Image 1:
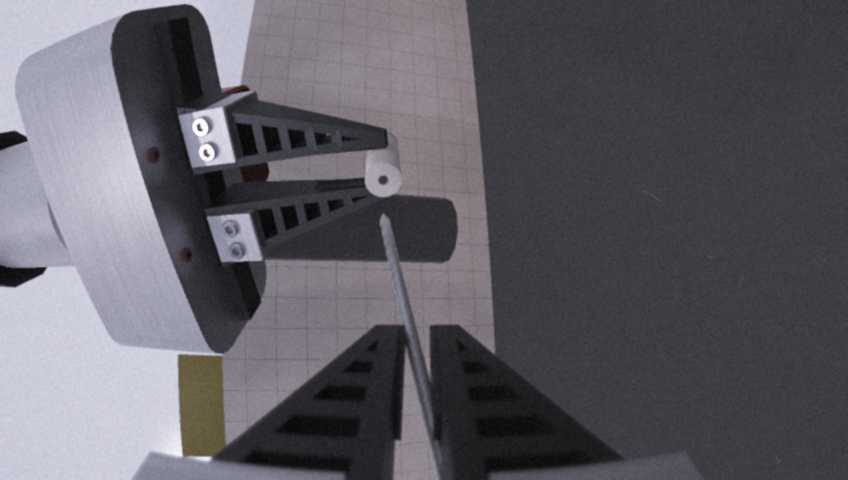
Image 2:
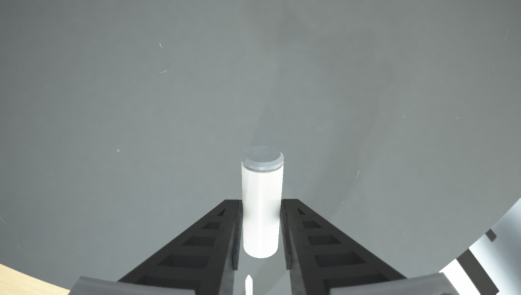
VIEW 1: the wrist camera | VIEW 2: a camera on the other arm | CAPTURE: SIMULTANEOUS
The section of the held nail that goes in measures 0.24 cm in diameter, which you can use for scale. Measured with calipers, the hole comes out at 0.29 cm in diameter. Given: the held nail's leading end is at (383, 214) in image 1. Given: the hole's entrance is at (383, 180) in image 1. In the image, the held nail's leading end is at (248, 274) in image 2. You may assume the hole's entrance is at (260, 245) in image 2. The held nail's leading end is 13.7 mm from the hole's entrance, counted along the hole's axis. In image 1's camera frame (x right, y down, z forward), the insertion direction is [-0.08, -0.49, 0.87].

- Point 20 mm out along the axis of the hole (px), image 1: (383, 212)
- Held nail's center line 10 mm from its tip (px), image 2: (248, 289)
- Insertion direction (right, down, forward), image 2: [0.02, -0.89, -0.45]
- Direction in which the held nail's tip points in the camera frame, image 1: [-0.17, -0.49, 0.86]
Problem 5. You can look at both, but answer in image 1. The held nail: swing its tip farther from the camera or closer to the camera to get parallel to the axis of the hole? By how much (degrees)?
Closer, 0.3°
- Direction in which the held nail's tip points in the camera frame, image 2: [0.02, -0.85, -0.53]
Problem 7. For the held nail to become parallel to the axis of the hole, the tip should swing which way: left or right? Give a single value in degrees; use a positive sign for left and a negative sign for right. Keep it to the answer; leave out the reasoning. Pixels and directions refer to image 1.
-5.3
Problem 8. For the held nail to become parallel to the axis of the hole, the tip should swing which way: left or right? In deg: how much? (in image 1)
Right, 5.3°
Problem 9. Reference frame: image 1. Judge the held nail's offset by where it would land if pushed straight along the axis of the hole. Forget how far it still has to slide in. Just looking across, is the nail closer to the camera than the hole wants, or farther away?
farther away
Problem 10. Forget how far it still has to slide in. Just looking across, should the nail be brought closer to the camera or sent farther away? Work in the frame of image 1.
closer
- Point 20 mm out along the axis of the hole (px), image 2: (259, 284)
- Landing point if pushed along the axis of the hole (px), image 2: (248, 246)
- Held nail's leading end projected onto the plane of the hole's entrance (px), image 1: (382, 192)
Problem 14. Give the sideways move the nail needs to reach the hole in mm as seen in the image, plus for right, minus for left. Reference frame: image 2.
+3.6 mm
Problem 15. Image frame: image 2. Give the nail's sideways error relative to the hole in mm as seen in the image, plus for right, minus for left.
-3.6 mm
